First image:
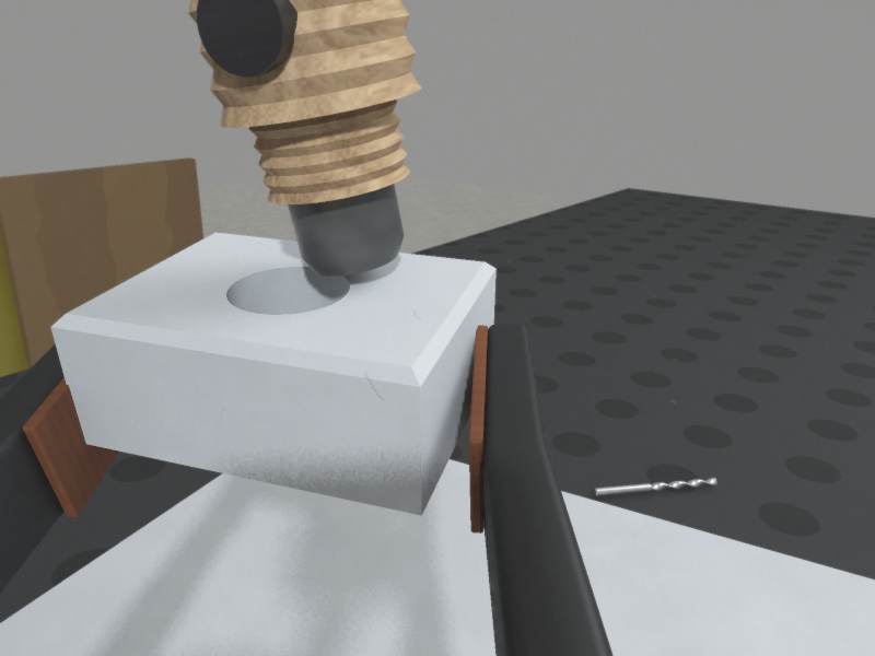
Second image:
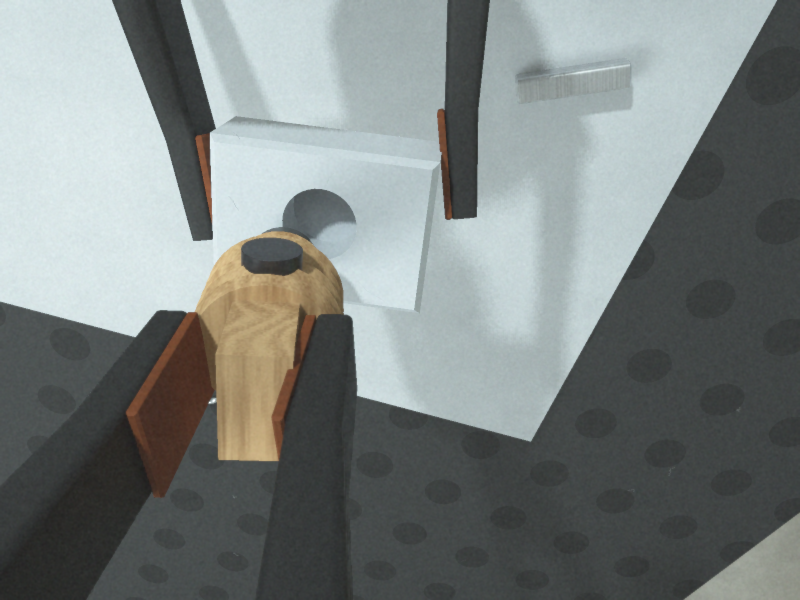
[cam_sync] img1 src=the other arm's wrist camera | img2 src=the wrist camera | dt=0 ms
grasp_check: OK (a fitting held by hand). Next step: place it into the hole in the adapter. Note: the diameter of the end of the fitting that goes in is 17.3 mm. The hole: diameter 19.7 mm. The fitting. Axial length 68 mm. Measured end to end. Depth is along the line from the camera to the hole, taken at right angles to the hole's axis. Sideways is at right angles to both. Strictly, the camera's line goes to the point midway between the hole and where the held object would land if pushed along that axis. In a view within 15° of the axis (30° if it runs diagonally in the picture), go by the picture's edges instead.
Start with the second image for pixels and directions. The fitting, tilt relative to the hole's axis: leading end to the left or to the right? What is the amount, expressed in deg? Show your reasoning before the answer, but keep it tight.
Leading end at [284, 254]
50 mm back along its center line: [265, 355]
If it were straight, that would be at [222, 354]
The difference has a component of 37.2 px to the right
At about 5.21 px/mm, that's 37.2 / 5.21 = 7.1 mm
Its rear end leans asin(7.1 / 50) = 8° that way, so its leading end points to the left
=> 8° left
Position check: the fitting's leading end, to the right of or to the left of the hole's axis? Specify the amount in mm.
4.0 mm left
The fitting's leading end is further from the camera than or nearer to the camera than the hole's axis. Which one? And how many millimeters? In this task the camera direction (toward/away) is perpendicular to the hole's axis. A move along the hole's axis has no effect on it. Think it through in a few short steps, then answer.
The second image: leading end at [284, 254], hole at [319, 225]
The first image: leading end at [355, 259], hole at [289, 288]
Let g be the gap along the axis, d the offset away from the second image's camera, and s the offset to the right in the second image
s ≈ -4.0 mm
In the second image it looks 11.2 mm out along the axis: 0.4 g + 0.92 d + 0.03 s = 11.2
In the first image it looks 3.9 mm out along the axis: 0.92 g + 0.22 d + 0.32 s = 3.9
Solving: g = 3.0 mm, d = 11.0 mm
=> 11.0 mm further
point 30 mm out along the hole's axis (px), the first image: [269, 95]
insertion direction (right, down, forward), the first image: [0.00, 0.90, 0.44]
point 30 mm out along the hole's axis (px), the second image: [293, 272]
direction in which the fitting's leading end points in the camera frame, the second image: [-0.08, -0.46, 0.89]
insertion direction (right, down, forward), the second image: [0.08, -0.45, 0.89]
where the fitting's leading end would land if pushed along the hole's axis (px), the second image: [287, 249]
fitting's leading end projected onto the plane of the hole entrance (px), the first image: [356, 276]
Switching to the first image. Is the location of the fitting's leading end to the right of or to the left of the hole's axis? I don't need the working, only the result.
right
